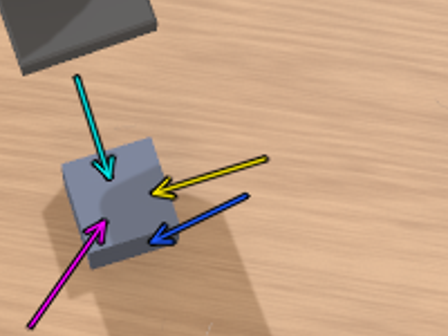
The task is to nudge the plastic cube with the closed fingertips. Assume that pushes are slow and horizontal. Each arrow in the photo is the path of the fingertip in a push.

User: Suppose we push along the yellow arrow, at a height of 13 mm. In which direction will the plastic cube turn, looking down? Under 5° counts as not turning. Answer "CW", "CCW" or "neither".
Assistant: neither
